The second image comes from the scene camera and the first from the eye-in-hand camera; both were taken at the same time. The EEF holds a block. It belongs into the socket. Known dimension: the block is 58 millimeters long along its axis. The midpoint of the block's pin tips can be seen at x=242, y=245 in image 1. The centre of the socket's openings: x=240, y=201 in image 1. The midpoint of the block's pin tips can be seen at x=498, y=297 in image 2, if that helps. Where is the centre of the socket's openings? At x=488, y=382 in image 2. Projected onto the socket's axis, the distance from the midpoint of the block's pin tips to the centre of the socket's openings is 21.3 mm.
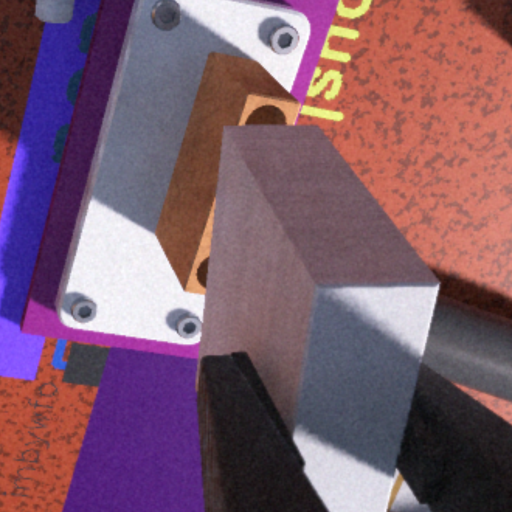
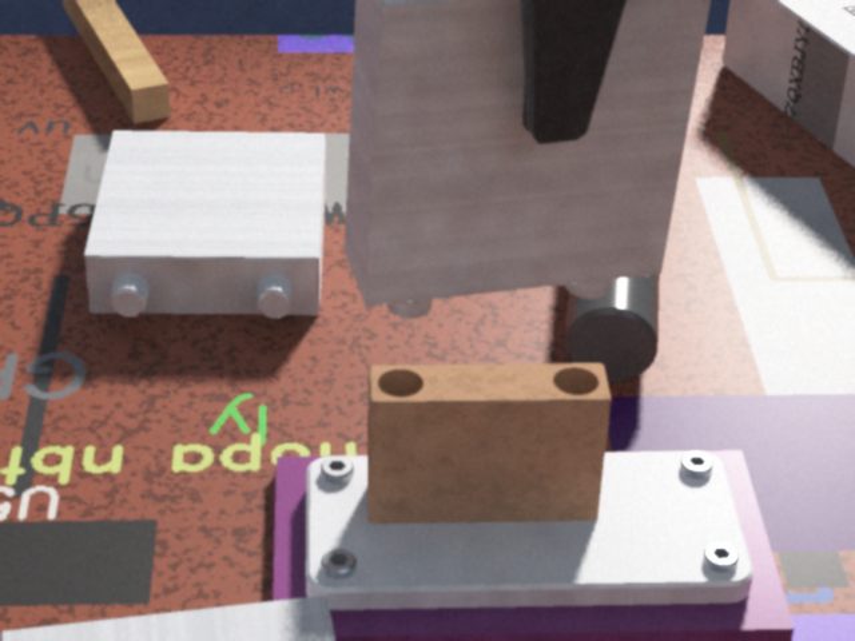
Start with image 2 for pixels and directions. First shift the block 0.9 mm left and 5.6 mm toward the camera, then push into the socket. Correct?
Not yet. That move goes the wrong way. Swing the block's rear end 2° left and 2° away from the camera, pivoting on its tip. Twist it 12° clockwise, as seen from its rear end. Shift the block 0.9 mm left and 5.6 mm away from the camera. Then slide it straight in.
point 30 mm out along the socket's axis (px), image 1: x=289, y=272
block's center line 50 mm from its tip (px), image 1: x=326, y=415
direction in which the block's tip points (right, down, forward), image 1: [-0.06, -0.53, 0.85]
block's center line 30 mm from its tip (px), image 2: x=517, y=137
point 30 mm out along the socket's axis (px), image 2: x=497, y=232
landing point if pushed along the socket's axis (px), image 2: x=492, y=402
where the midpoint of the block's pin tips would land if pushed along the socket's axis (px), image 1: x=211, y=197
